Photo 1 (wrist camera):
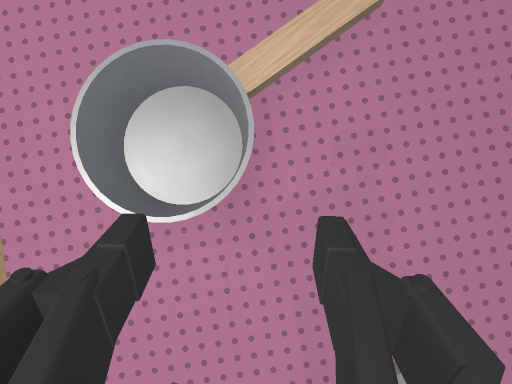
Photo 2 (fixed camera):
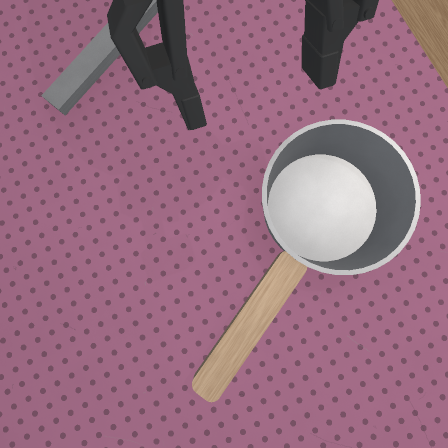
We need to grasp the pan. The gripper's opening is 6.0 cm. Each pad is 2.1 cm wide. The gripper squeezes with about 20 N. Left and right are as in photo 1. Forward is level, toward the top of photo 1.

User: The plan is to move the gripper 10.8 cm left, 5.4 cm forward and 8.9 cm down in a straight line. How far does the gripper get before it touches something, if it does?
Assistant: All the way
